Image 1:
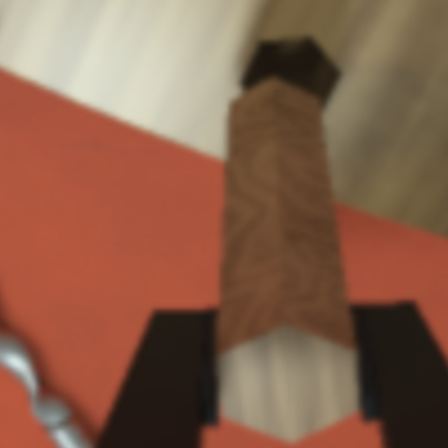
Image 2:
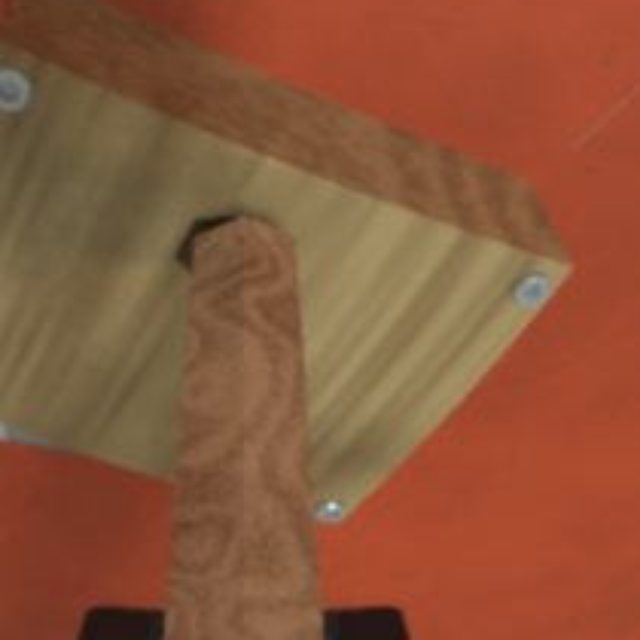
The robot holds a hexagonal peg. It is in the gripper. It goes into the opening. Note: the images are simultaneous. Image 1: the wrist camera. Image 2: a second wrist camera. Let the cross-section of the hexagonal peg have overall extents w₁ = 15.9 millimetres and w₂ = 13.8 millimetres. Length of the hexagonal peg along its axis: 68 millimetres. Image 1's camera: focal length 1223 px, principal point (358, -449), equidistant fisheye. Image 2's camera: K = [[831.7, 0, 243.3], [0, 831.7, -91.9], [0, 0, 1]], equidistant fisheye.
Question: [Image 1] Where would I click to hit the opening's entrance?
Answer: (290, 79)
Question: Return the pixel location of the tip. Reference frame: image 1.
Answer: (275, 124)
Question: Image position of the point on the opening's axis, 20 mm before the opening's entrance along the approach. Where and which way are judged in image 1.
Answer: (295, 136)
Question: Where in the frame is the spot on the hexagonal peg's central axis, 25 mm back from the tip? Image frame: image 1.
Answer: (278, 199)
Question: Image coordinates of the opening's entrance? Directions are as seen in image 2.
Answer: (227, 253)
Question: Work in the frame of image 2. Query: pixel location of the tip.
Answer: (244, 258)
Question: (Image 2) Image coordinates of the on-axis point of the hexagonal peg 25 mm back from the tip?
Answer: (244, 393)
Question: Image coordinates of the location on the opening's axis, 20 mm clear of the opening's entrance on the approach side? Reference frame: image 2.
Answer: (223, 346)
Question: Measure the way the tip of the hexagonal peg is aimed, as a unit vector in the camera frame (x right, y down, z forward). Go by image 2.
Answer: [0.00, -0.30, 0.95]
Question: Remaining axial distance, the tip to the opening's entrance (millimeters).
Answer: 6.7 mm
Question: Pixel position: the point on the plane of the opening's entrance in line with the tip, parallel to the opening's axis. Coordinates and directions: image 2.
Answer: (245, 230)
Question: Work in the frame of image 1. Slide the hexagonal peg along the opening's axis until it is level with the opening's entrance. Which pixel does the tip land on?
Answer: (273, 105)
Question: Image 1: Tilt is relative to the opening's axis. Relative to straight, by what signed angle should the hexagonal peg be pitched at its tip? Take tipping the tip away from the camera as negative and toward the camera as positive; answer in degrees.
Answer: +2°
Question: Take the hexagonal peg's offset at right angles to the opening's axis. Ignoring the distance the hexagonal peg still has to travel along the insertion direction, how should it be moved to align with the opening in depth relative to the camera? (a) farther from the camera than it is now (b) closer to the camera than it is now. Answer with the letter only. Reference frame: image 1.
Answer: b
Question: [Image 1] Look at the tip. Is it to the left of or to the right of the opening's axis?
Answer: Left
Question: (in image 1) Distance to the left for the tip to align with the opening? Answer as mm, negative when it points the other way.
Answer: -2.8
